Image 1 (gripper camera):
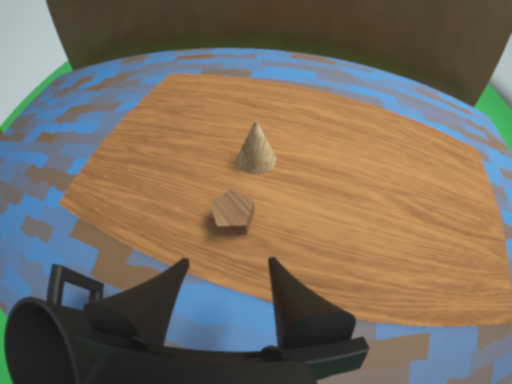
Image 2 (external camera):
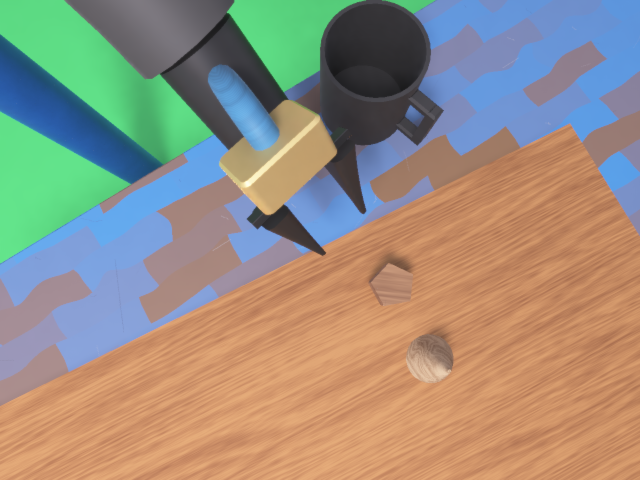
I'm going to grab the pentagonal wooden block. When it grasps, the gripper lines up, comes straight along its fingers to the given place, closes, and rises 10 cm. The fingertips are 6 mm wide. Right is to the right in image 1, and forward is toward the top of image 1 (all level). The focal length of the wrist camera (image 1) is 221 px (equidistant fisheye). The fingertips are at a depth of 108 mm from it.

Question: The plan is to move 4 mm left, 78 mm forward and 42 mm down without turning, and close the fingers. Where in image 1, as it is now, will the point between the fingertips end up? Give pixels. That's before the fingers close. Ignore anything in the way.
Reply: (234, 185)

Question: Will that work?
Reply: No.

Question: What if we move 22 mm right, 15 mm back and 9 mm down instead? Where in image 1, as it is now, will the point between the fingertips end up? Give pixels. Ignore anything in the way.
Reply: (271, 293)

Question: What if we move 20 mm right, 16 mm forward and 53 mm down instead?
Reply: (263, 259)

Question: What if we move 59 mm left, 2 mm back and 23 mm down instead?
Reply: (144, 268)

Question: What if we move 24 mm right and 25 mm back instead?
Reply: (275, 310)

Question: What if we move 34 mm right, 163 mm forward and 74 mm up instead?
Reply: (280, 13)

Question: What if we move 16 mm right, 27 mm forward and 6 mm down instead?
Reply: (258, 220)

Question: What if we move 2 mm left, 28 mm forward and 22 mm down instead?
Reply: (232, 229)
